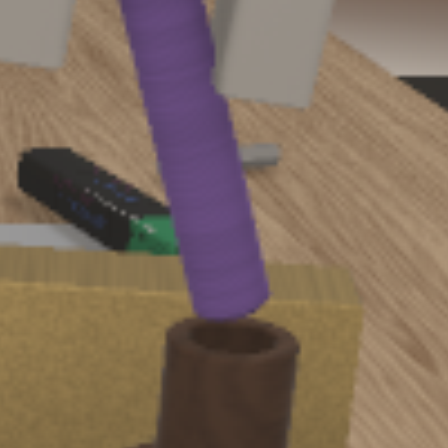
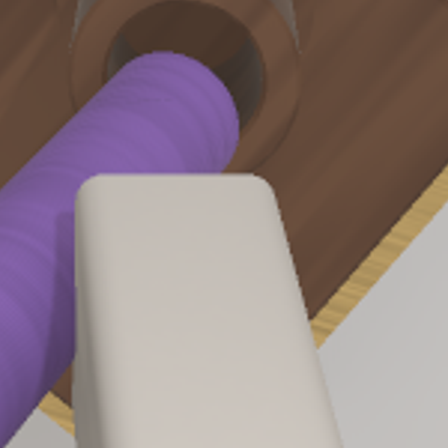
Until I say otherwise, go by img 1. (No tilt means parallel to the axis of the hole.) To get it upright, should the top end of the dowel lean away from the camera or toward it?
away

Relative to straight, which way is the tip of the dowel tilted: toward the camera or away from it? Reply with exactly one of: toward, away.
away

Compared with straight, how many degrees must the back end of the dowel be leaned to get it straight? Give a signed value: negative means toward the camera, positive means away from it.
+6°

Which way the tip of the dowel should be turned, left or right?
It should be turned to the left.

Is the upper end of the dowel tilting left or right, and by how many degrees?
Left, 17 degrees

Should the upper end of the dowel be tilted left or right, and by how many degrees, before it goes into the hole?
Right, 17 degrees

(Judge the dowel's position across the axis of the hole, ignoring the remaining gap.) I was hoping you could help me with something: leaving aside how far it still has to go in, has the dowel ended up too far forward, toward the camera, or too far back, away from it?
forward

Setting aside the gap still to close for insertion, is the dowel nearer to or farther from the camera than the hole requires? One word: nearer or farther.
nearer
